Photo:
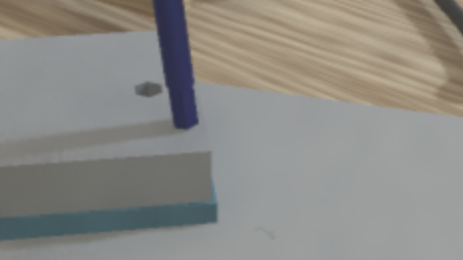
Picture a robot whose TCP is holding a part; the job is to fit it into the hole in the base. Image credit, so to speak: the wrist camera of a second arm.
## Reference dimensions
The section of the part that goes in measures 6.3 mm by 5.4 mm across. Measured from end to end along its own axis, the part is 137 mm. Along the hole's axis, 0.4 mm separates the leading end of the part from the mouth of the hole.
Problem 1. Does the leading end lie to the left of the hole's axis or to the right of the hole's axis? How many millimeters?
right, 8 mm
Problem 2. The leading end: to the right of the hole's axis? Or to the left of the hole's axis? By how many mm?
right, 8 mm
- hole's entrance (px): (148, 89)
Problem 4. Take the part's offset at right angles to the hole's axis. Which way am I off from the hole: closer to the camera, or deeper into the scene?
Closer to the camera.
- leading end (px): (185, 123)
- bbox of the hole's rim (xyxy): [134, 81, 162, 97]
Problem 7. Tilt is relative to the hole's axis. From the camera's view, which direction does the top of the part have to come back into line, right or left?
Right
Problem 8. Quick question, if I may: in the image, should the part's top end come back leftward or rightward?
It should come back 5° rightward.
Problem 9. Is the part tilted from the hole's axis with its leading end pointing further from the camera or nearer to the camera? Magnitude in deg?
0°
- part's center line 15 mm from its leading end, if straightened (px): (183, 62)
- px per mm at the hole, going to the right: 4.4
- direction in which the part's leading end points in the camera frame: [0.07, 0.75, 0.66]
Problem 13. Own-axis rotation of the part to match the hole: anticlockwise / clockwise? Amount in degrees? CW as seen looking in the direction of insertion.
Unclear from this view: somewhere between 30° clockwise and 3° anticlockwise. A closer look or another angle would help.
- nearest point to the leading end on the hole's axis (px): (148, 88)
